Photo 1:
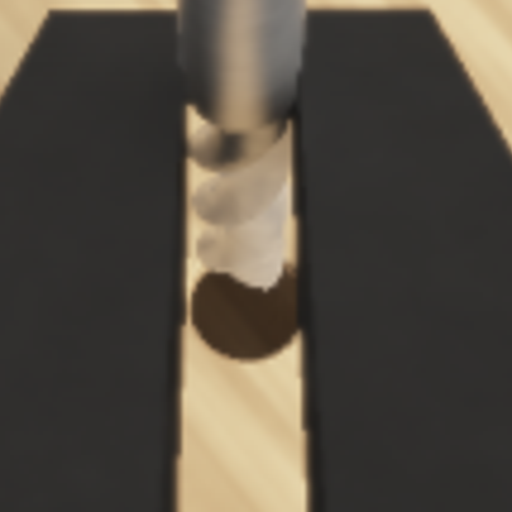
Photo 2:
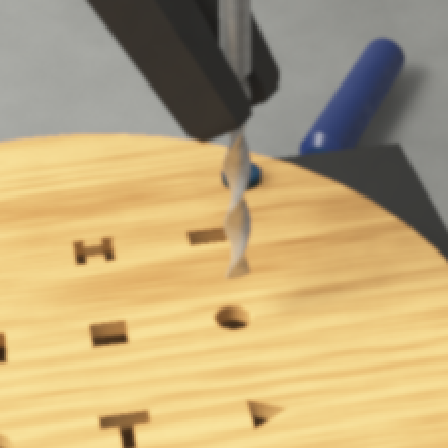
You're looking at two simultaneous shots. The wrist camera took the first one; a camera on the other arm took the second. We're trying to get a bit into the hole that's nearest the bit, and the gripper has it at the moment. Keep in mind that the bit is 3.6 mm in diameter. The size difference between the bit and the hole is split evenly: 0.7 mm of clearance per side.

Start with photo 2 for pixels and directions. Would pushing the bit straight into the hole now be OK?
No. Move the bit 0.6 mm to the left. Then push it straight in.
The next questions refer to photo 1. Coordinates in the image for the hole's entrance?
[246, 301]
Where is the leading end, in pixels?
[240, 256]
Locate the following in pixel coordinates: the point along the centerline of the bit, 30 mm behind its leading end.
[240, 71]
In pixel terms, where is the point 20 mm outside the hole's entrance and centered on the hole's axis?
[247, 205]
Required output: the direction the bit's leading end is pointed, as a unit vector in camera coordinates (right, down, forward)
[0.00, 0.27, 0.96]
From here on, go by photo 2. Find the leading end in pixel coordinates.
[237, 273]
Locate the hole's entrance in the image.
[233, 316]
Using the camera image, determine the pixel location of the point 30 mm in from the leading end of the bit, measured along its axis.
[235, 67]
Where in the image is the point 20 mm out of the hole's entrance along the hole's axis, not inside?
[232, 192]
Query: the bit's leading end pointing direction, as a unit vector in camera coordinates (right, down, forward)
[0.05, 0.76, 0.64]
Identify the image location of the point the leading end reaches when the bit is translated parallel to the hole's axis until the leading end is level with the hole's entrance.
[238, 317]
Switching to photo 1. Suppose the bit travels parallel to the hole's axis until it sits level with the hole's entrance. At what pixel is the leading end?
[240, 288]
